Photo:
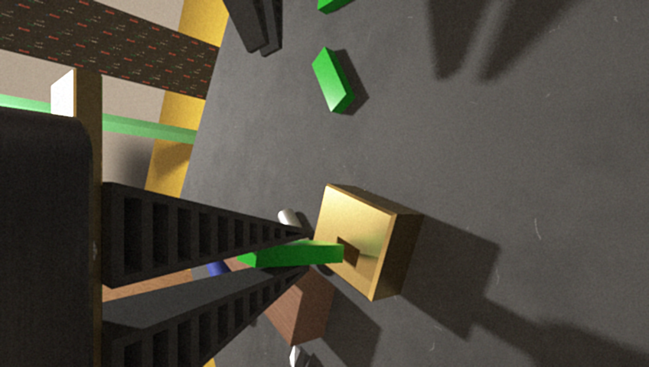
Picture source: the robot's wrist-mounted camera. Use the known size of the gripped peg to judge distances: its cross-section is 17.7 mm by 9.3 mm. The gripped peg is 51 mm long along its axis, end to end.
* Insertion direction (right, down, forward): [0.77, 0.07, 0.63]
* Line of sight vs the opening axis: 46°
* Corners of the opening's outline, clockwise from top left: [337, 236], [359, 250], [354, 267], [333, 252]
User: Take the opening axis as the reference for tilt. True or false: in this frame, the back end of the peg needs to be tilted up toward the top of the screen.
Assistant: False
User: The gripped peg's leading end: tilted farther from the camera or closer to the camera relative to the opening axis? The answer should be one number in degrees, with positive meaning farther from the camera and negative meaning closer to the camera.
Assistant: 2
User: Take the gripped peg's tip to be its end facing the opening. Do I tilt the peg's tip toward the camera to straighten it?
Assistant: Yes.
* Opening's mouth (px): [346, 251]
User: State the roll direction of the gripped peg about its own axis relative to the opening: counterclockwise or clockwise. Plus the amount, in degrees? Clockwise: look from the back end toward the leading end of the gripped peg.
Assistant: 17° counterclockwise
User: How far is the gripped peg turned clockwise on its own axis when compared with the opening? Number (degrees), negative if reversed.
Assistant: -17
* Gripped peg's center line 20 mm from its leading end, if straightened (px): [302, 253]
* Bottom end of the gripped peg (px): [332, 251]
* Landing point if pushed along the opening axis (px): [345, 250]
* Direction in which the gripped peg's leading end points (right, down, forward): [0.75, 0.13, 0.65]
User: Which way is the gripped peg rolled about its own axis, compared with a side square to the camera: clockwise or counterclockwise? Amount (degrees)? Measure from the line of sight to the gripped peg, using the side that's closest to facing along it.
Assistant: 10° clockwise
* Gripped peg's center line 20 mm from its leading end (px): [303, 251]
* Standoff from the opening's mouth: 10.0 mm
